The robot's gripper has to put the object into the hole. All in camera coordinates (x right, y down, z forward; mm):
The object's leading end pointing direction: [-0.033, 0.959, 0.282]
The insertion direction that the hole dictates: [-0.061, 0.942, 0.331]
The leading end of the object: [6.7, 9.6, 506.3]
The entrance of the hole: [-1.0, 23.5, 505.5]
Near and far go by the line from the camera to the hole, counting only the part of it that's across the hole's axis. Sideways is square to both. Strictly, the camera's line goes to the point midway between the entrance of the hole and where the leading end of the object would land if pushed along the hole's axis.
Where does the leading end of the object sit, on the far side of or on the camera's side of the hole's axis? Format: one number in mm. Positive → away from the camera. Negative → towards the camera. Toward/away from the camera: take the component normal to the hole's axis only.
5.5

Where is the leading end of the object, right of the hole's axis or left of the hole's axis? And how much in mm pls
6.7 mm right

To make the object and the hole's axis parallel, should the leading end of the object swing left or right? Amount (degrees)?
1.7 degrees left

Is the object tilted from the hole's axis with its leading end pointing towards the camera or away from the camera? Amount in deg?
2.9 degrees towards
